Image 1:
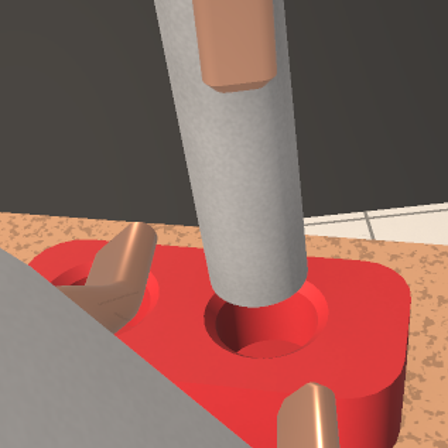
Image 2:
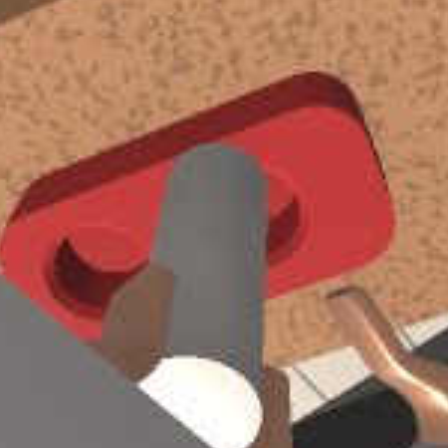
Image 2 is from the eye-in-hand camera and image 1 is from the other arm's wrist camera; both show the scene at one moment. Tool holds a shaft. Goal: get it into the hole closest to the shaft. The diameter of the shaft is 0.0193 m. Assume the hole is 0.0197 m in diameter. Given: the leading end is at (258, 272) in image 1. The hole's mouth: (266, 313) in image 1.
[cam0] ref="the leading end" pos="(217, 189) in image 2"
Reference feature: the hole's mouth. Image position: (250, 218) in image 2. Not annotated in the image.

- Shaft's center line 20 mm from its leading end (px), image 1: (247, 190)
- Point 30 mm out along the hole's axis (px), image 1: (254, 182)
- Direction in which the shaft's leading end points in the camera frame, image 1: [0.09, 0.72, 0.69]
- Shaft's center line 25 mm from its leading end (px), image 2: (208, 258)
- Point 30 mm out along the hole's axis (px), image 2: (249, 298)
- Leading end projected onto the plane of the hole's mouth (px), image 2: (217, 184)
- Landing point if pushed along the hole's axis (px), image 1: (259, 280)
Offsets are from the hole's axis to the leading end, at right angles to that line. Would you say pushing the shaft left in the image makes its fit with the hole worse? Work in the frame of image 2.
Yes
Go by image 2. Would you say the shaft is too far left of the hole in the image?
Yes
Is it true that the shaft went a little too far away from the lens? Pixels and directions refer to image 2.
No
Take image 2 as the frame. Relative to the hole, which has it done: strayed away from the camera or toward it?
toward
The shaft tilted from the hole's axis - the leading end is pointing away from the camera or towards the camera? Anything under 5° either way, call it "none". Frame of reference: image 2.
none
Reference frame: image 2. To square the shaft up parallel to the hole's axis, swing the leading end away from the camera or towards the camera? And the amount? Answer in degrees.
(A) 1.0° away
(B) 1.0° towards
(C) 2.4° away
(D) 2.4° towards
C
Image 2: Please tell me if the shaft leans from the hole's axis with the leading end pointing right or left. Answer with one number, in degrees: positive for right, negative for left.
0.9
